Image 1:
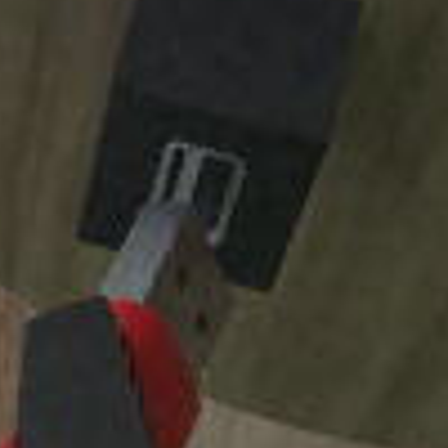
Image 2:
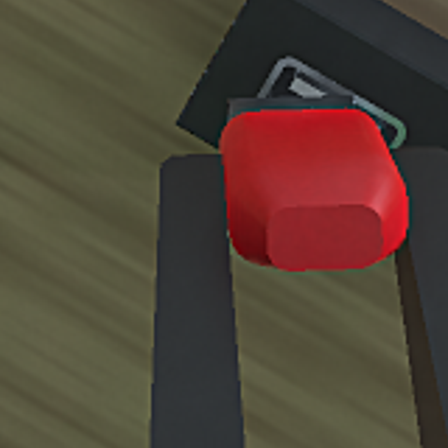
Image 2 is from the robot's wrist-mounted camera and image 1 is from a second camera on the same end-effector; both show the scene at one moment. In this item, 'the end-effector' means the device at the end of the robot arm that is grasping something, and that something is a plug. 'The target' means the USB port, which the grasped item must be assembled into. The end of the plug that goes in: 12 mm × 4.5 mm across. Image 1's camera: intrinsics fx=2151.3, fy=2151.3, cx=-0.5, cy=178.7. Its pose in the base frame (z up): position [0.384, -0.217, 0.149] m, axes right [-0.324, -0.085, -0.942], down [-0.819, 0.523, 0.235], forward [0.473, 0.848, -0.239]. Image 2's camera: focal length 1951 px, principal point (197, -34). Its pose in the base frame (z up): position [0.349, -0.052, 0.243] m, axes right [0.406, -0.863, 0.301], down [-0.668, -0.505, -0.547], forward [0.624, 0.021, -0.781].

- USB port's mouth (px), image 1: (194, 195)
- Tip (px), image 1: (191, 251)
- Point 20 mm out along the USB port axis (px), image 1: (138, 403)
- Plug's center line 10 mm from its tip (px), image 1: (148, 338)
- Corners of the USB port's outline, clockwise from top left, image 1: (175, 145), (238, 163), (211, 241), (152, 225)
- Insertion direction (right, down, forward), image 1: [0.26, -0.81, 0.53]
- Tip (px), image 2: (289, 119)
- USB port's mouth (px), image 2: (329, 117)
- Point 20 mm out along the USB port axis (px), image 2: (307, 190)
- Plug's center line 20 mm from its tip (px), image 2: (307, 179)
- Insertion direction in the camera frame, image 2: [0.16, -0.24, 0.96]
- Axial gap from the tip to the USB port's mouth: 3.3 mm
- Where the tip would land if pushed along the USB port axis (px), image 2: (293, 108)
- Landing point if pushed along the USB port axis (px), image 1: (199, 219)
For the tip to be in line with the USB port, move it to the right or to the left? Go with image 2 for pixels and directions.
Right
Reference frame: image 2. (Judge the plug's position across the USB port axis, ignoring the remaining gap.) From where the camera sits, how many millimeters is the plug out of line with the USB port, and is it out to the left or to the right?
3.6 mm, to the left
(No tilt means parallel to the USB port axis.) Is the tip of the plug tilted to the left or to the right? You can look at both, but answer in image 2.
The tip is tilted to the left.
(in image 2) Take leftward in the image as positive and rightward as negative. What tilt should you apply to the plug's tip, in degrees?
-9°
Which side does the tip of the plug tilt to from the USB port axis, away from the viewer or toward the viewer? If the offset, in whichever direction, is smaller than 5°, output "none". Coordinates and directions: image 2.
Away
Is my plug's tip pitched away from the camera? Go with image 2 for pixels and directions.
Yes.
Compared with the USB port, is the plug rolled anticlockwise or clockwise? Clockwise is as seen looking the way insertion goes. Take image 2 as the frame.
Anticlockwise
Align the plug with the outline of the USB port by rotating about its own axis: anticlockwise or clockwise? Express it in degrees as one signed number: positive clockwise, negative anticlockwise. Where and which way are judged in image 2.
31
